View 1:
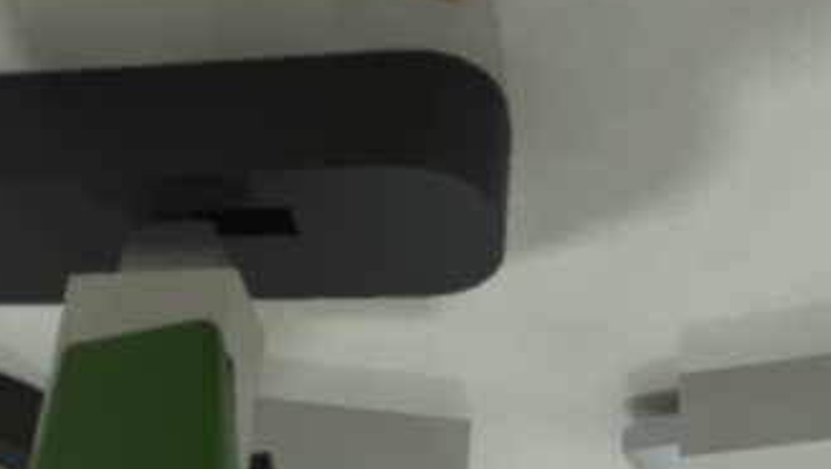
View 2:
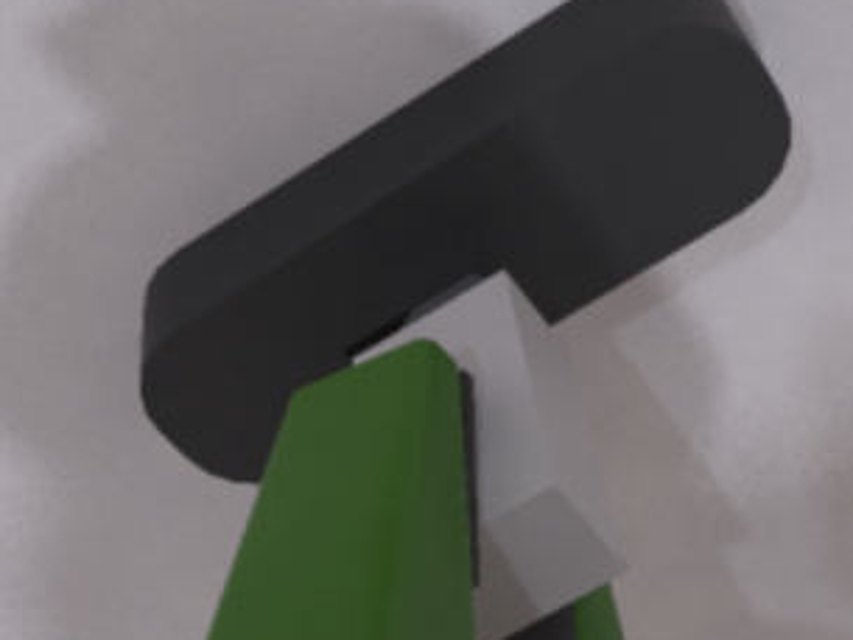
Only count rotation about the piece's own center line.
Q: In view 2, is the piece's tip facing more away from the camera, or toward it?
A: away

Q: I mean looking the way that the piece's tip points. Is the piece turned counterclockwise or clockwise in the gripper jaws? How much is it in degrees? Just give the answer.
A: clockwise, 0.7°

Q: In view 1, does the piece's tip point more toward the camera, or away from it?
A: away
